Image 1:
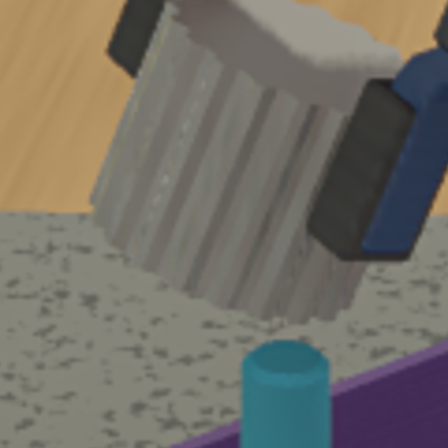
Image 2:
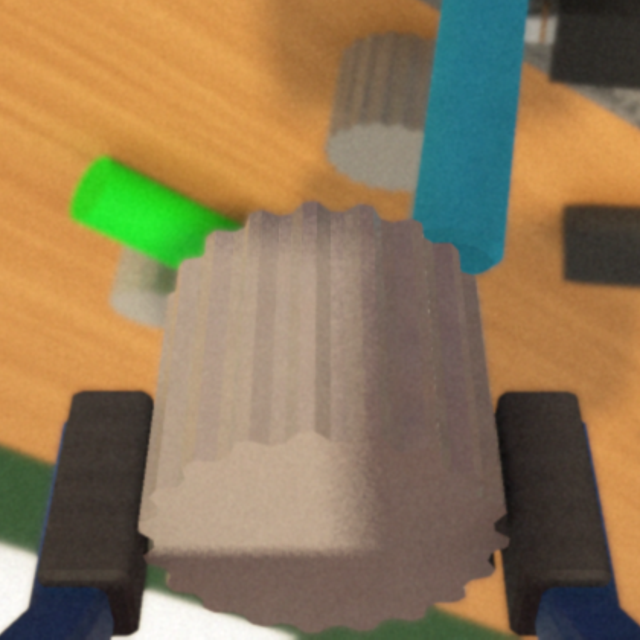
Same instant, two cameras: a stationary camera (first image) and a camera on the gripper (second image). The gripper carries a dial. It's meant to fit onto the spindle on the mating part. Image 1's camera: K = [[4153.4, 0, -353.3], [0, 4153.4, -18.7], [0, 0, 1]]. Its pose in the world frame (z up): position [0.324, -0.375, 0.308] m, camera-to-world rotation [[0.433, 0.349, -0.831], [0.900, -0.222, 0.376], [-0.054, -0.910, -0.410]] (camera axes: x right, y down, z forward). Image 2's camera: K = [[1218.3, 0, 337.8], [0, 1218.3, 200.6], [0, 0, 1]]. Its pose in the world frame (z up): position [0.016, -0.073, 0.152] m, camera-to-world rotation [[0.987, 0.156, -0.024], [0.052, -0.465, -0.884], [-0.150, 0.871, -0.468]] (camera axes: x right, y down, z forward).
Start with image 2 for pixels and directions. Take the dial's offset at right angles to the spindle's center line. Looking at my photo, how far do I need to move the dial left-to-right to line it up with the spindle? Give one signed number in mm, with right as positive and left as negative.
+10.9 mm
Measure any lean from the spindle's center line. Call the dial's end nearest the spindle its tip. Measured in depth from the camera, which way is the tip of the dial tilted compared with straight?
Away from the camera
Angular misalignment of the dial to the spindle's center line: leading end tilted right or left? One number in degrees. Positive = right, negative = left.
-8.1
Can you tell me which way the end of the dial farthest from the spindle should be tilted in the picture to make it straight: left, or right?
Left
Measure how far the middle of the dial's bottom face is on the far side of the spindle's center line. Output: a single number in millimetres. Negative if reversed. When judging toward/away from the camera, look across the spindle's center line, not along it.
+0.4
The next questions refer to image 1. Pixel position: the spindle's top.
[286, 356]
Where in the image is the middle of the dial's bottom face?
[219, 250]
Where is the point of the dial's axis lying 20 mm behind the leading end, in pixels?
[291, 76]
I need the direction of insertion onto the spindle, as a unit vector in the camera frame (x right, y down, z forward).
[0.05, 0.91, 0.41]
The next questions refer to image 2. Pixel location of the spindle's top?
[454, 259]
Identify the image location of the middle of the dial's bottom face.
[324, 315]
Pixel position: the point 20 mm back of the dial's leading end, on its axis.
[324, 509]
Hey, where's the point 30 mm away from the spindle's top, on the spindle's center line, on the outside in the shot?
[415, 596]
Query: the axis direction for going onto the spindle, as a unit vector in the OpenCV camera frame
[0.15, -0.87, 0.47]
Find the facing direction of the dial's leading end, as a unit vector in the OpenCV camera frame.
[-0.01, -0.68, 0.73]
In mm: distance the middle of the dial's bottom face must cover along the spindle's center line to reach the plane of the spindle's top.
7.1 mm
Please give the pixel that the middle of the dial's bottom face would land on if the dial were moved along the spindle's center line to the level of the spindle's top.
[336, 244]
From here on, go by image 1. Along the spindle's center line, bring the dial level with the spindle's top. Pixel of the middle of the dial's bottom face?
[219, 312]
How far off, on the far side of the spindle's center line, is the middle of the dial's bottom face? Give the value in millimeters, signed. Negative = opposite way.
+8.7
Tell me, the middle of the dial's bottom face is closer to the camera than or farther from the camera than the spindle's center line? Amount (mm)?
farther, 8.7 mm
